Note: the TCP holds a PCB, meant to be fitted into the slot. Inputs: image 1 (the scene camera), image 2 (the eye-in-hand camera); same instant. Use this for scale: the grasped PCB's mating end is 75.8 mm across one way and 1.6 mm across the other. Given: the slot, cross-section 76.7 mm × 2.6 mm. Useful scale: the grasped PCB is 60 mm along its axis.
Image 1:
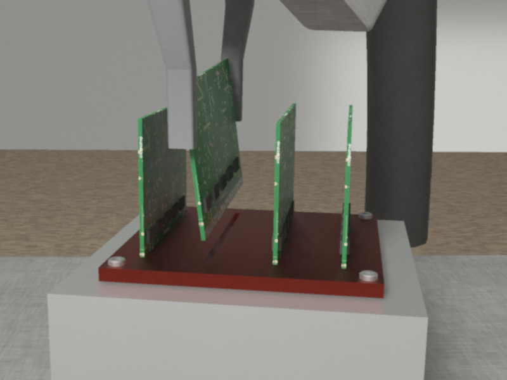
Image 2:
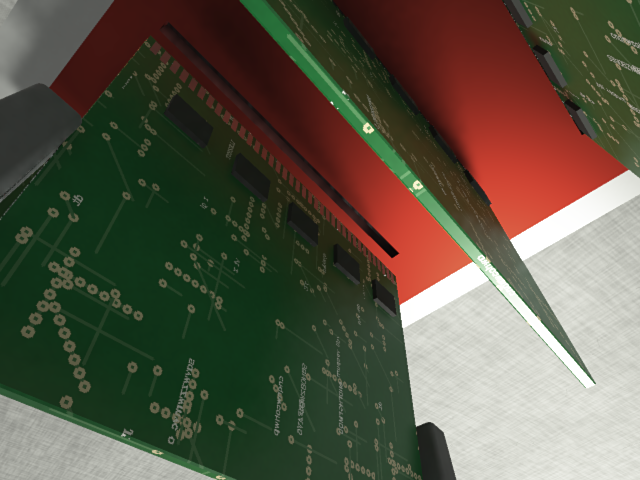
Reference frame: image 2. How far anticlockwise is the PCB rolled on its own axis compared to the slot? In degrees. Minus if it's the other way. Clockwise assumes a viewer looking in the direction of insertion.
-3
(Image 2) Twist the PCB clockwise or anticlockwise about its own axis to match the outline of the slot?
Anticlockwise
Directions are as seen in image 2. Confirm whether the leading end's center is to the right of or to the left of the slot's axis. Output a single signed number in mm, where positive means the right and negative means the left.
0.0
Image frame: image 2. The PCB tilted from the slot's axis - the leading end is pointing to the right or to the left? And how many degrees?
1° right
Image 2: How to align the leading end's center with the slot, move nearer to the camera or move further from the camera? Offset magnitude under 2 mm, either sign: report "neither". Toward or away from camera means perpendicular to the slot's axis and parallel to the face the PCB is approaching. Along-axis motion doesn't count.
neither
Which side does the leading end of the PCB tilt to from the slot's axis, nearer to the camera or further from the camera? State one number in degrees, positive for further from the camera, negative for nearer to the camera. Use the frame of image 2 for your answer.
-8
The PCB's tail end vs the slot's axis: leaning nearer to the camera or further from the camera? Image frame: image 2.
Further
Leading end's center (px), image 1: (224, 209)
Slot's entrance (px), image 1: (224, 234)
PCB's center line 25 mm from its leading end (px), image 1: (217, 153)
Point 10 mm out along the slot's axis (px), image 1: (224, 211)
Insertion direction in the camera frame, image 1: [-0.01, 0.98, 0.21]
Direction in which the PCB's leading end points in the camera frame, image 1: [0.11, 0.95, 0.28]
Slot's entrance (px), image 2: (297, 158)
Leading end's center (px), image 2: (295, 181)
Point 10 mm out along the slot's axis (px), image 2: (295, 179)
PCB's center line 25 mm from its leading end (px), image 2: (286, 269)
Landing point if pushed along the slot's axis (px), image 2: (297, 158)
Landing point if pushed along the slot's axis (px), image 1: (224, 234)
